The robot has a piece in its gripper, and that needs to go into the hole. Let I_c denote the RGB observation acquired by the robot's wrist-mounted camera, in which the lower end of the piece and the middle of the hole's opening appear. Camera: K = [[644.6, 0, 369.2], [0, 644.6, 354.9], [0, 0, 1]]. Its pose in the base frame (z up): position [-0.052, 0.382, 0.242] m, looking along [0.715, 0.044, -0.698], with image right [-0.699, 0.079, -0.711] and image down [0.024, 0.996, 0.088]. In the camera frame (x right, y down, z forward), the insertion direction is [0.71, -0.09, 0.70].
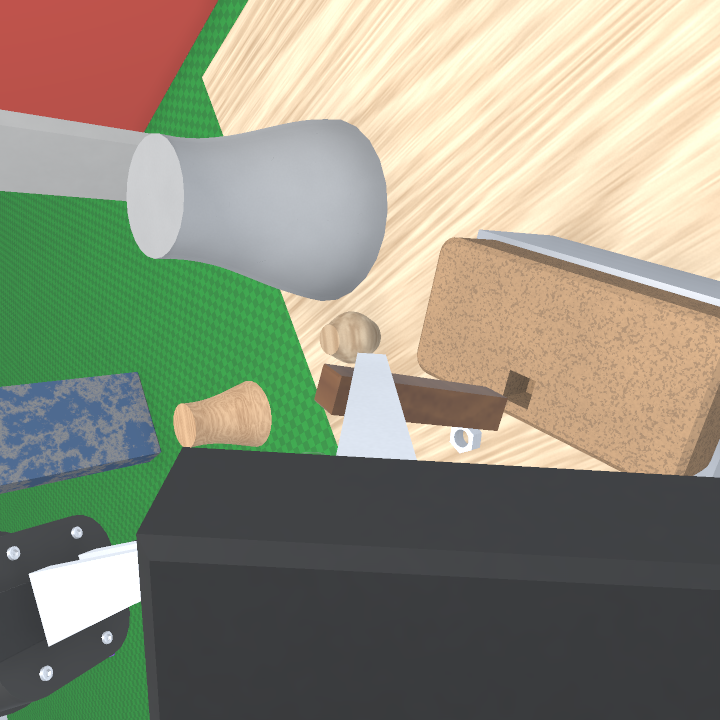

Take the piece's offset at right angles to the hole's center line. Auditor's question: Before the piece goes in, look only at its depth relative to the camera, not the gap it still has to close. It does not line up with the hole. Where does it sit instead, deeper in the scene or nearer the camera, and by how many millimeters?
Nearer the camera, 8.3 mm
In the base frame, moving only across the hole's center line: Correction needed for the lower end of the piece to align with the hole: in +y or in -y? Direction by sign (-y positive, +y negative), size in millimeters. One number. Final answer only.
1.7
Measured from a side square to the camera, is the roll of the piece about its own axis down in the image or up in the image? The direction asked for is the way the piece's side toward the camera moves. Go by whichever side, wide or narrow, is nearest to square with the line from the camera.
Down
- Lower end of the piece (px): [492, 408]
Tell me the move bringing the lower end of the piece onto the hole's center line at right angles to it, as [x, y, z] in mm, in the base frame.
[8.9, -1.7, 0.0]
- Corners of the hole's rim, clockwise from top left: [510, 369], [535, 381], [527, 409], [502, 397]
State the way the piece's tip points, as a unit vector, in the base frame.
[-0.21, 0.22, -0.95]
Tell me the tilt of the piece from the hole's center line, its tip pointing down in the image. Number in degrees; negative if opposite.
15
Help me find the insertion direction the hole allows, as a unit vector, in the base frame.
[0.00, 0.00, -1.00]
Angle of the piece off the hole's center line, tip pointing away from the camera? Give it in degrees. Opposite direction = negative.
-10
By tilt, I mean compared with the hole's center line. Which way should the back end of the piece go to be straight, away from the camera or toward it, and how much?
Toward the camera, 10 degrees.
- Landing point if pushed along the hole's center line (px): [545, 395]
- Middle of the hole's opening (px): [518, 389]
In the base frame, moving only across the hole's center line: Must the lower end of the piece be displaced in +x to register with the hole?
Yes
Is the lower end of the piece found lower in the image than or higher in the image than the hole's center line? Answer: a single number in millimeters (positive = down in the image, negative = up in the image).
3.6
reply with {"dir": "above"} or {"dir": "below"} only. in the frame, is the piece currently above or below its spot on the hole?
{"dir": "below"}
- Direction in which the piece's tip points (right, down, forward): [0.84, 0.13, 0.52]
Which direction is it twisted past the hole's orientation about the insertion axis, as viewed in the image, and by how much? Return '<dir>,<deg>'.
counterclockwise,4
